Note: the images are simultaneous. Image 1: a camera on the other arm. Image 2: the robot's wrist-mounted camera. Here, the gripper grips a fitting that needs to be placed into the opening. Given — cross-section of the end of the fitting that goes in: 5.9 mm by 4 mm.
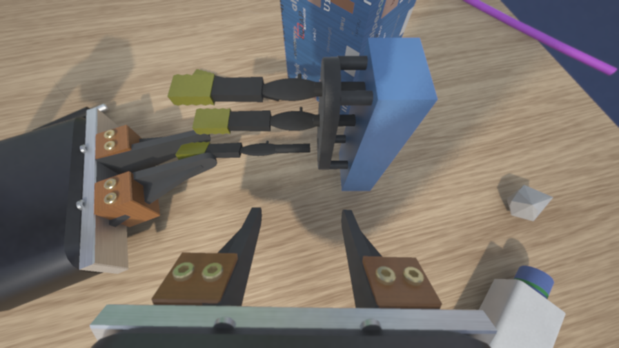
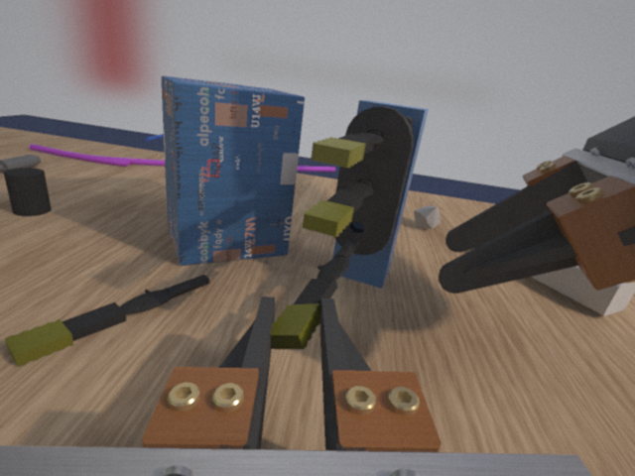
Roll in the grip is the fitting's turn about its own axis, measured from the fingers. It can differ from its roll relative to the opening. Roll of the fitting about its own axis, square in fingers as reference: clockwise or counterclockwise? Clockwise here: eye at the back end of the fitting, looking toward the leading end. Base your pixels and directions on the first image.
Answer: counterclockwise
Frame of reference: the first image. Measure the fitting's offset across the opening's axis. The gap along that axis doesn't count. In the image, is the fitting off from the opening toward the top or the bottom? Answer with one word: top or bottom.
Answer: bottom
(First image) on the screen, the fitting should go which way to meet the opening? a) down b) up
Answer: b
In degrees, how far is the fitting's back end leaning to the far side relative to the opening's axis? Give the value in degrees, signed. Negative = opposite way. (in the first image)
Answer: 1
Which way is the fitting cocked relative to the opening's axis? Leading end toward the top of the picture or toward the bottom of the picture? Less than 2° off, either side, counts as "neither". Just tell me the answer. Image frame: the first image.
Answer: neither
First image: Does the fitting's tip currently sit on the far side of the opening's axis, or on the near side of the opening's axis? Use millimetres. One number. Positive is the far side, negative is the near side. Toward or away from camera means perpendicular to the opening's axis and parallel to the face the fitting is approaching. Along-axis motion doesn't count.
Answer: 4.5
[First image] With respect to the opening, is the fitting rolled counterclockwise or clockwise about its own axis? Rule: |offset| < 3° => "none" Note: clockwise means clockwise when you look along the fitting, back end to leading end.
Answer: counterclockwise
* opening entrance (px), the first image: [317, 142]
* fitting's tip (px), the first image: [310, 147]
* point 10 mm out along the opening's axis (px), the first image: [299, 142]
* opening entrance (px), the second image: [356, 228]
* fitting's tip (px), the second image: [352, 241]
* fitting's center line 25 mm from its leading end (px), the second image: [336, 265]
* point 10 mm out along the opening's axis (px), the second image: [350, 235]
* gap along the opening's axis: 4.2 mm
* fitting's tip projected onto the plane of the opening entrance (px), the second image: [355, 238]
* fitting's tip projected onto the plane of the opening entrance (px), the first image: [317, 147]
